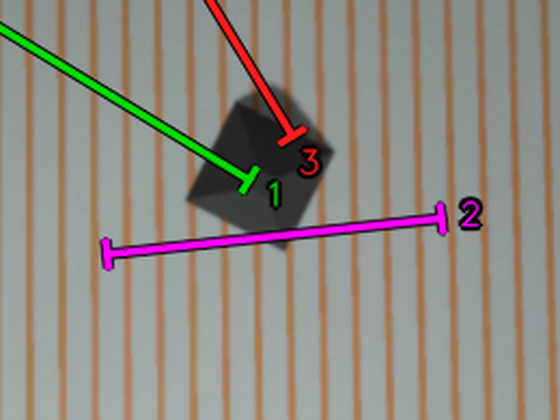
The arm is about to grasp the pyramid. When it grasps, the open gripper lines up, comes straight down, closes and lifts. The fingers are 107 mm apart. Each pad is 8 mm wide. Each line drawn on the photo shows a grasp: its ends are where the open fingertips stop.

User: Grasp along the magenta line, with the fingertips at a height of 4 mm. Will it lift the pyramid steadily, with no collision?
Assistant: No.
